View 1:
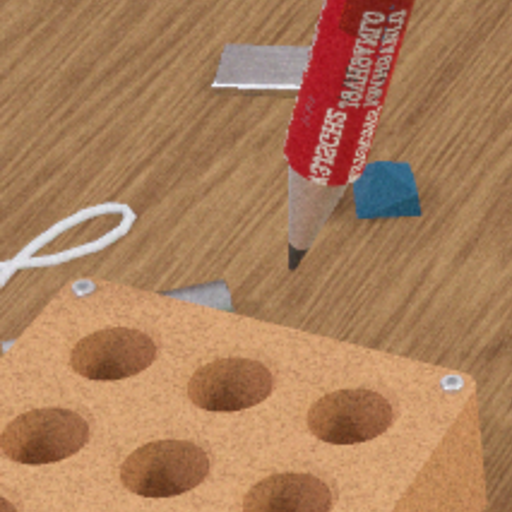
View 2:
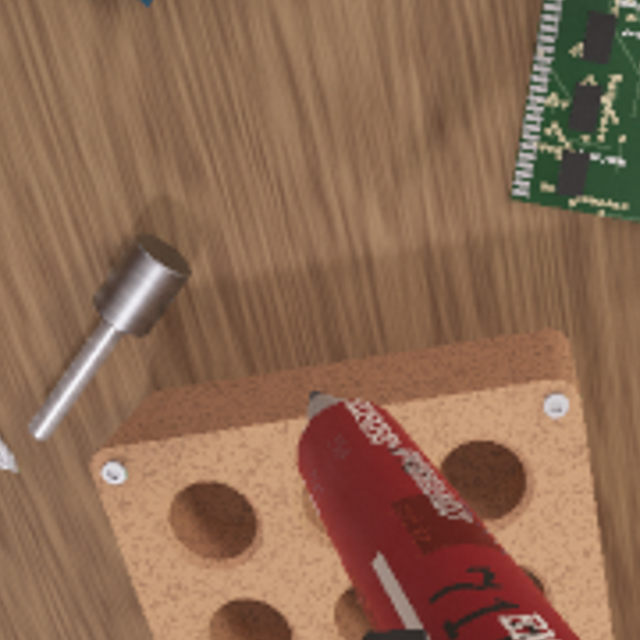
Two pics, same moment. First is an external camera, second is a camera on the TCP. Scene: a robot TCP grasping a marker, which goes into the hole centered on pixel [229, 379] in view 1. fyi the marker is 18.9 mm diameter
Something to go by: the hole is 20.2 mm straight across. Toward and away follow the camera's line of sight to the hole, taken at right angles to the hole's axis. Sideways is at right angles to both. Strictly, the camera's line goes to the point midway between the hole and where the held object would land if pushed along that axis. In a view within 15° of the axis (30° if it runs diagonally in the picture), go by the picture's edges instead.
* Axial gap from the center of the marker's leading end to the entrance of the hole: 1.2 cm
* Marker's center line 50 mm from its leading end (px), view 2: (366, 476)
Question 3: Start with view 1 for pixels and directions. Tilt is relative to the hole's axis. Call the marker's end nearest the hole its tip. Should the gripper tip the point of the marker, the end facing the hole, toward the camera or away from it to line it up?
Toward the camera
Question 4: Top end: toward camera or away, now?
toward
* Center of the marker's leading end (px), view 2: (314, 395)
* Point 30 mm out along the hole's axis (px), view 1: (211, 279)
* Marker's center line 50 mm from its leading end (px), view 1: (334, 120)
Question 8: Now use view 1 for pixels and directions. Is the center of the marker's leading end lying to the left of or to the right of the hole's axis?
Right
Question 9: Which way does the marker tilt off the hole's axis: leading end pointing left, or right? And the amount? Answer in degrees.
Left, 16 deg
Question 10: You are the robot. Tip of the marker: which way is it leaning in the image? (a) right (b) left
b
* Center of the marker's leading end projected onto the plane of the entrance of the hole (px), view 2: (323, 376)
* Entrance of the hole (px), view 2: (344, 505)
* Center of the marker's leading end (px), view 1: (292, 267)
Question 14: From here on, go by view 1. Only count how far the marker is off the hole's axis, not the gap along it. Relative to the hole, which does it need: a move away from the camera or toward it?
toward
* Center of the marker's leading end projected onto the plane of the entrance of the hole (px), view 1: (297, 305)
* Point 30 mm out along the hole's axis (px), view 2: (324, 570)
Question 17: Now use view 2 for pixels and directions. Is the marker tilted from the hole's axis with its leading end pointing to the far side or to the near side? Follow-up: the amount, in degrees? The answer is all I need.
Far side, 11 deg
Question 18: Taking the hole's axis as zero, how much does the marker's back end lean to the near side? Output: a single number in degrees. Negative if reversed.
11
